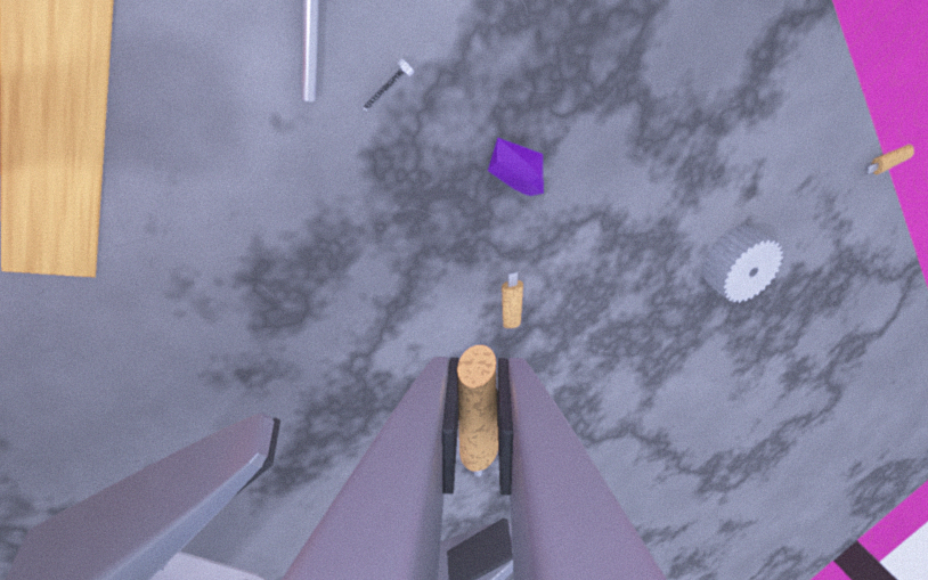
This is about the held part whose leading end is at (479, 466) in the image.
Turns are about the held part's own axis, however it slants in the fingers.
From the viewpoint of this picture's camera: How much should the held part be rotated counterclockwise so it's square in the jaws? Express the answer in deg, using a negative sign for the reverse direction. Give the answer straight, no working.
11
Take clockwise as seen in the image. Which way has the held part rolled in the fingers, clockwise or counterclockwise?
clockwise
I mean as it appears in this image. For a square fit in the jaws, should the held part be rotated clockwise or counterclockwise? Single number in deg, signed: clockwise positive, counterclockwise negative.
-11
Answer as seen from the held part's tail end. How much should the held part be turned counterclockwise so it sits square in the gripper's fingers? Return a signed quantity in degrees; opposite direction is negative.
11
